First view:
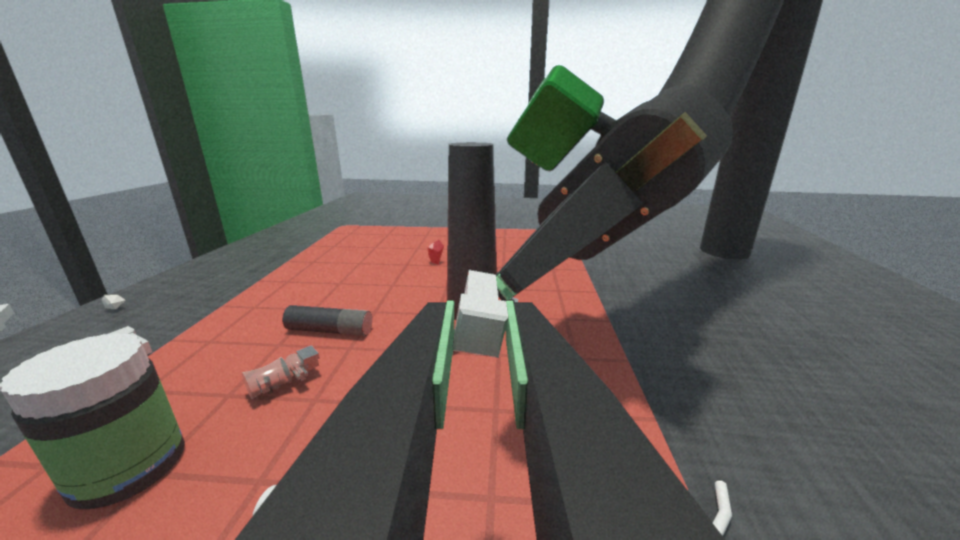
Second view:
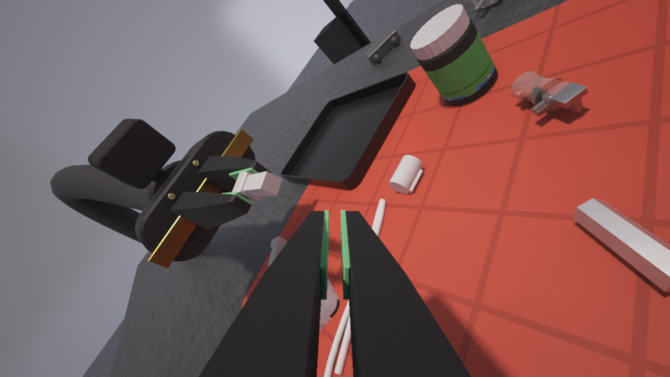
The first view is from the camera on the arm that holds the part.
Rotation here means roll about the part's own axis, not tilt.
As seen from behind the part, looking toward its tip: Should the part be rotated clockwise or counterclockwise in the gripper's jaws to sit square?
Counterclockwise

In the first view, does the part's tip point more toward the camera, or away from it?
Away
